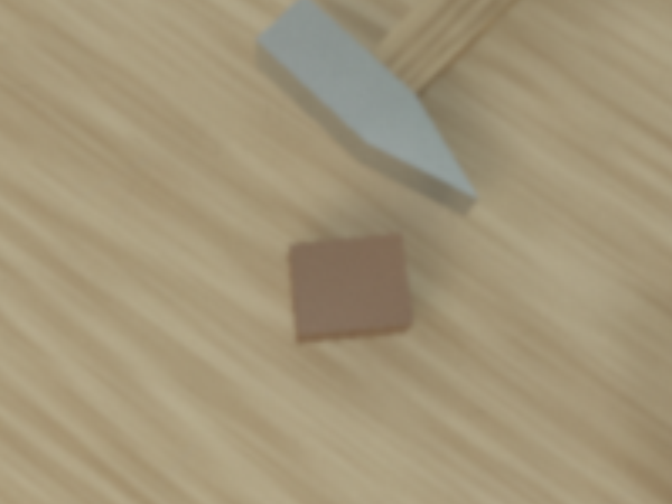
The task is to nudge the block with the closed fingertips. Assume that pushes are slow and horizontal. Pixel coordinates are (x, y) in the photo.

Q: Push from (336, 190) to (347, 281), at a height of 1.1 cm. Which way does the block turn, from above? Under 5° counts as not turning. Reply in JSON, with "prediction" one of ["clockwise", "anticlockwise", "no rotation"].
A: {"prediction": "no rotation"}
